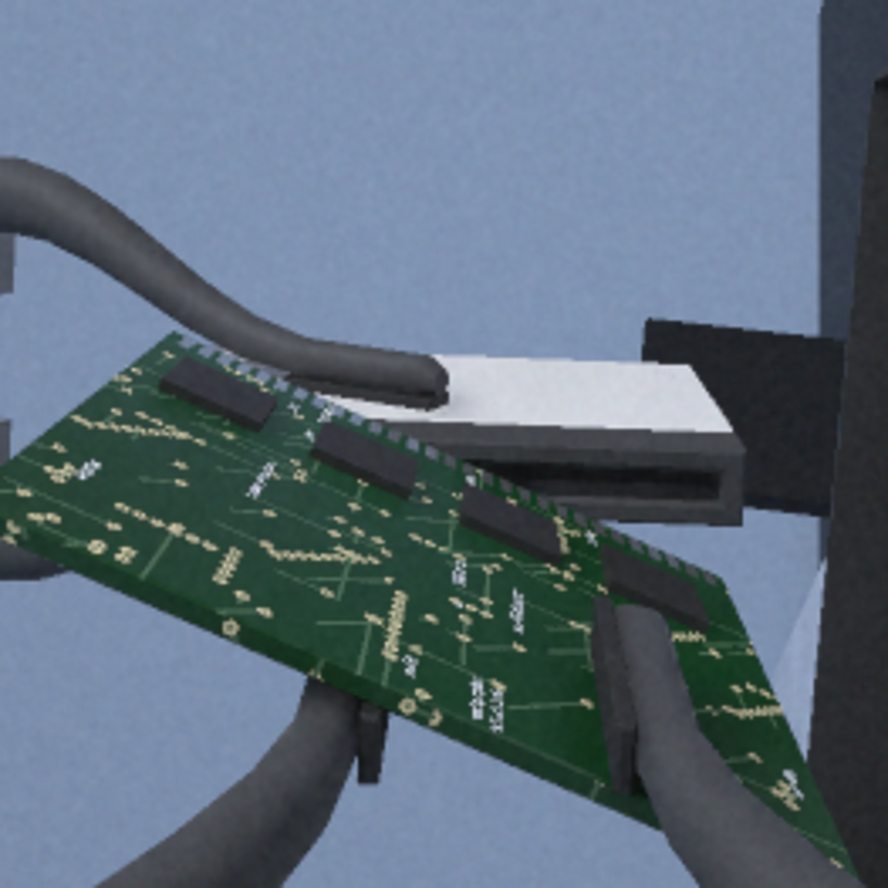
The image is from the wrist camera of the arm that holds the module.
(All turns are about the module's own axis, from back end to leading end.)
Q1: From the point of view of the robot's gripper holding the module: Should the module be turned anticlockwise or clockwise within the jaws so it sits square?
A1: Anticlockwise
